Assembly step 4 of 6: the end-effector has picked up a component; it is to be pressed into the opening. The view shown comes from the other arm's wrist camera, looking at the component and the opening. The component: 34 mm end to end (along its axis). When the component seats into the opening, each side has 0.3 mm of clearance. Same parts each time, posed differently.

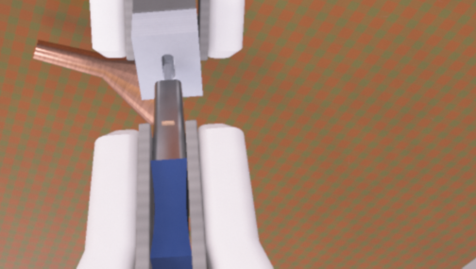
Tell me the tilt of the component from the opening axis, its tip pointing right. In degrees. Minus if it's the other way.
0
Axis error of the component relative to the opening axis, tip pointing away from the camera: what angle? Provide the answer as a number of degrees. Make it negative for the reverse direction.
0
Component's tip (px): [168, 72]
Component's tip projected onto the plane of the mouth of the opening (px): [168, 67]
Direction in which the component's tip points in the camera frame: [-0.01, -0.66, 0.75]
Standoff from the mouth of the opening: 1.1 mm

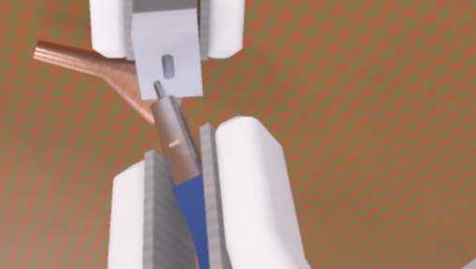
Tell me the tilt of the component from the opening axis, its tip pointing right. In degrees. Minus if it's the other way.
-14
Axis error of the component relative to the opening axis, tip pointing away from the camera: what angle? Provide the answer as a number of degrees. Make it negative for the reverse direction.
0
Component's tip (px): [160, 88]
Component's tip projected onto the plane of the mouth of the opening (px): [160, 72]
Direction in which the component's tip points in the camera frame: [-0.25, -0.64, 0.73]
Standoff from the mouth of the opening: 3.8 mm

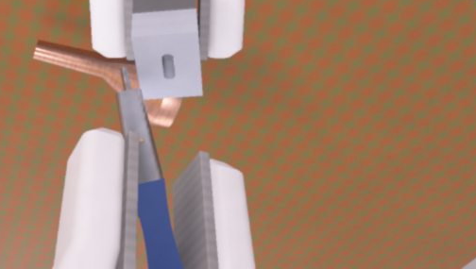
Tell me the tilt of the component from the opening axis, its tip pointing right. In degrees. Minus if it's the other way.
-12
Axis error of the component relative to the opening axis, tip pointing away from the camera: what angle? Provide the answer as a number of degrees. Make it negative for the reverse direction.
-13
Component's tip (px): [124, 74]
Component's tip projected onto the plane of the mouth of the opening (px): [124, 71]
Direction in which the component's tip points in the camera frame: [-0.21, -0.80, 0.56]
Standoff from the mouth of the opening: 0.7 mm

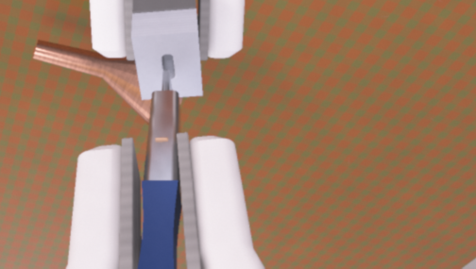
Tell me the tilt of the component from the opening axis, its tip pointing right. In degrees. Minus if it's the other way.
3
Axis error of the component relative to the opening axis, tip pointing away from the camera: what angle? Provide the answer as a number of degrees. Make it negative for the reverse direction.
-7
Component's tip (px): [167, 78]
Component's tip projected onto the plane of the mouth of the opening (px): [167, 67]
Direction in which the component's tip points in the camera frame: [0.04, -0.74, 0.67]
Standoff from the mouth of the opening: 2.4 mm

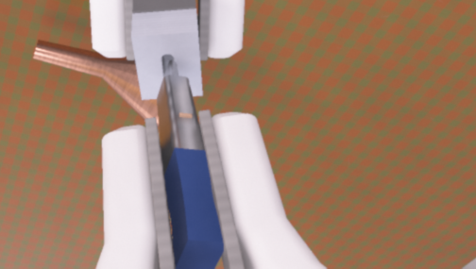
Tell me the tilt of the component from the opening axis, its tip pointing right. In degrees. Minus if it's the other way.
-5
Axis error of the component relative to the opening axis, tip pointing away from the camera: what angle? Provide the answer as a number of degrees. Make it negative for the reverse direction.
3
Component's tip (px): [169, 69]
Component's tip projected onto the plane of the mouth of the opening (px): [169, 68]
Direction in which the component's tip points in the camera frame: [-0.10, -0.62, 0.78]
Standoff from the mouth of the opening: 0.3 mm

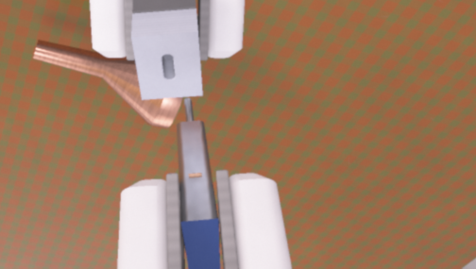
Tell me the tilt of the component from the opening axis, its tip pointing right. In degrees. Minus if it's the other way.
-2
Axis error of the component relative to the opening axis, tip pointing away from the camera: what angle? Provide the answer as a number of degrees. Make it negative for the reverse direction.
-8
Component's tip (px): [188, 106]
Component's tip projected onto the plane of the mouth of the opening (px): [186, 72]
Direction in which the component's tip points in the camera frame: [-0.05, -0.75, 0.66]
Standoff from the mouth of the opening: 7.4 mm

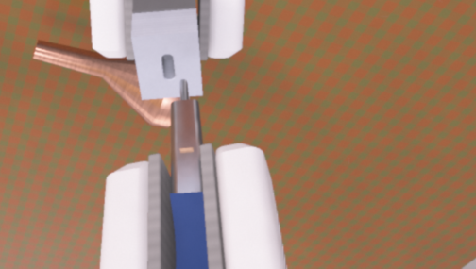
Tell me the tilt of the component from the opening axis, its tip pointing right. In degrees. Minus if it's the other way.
0
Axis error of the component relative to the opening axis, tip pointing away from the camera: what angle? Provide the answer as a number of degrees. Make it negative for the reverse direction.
-3
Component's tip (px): [184, 88]
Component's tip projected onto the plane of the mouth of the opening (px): [182, 59]
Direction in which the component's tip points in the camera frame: [-0.02, -0.70, 0.71]
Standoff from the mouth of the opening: 6.4 mm

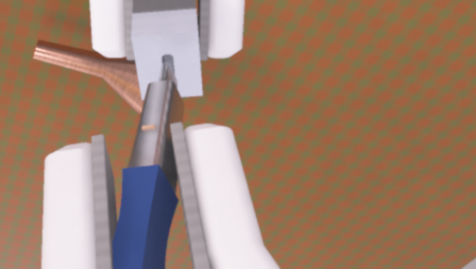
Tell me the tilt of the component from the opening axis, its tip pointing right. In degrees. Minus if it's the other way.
8
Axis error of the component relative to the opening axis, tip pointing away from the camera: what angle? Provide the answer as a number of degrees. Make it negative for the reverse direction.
0
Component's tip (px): [170, 72]
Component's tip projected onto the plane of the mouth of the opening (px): [169, 49]
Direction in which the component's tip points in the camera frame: [0.13, -0.66, 0.74]
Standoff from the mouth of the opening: 5.2 mm
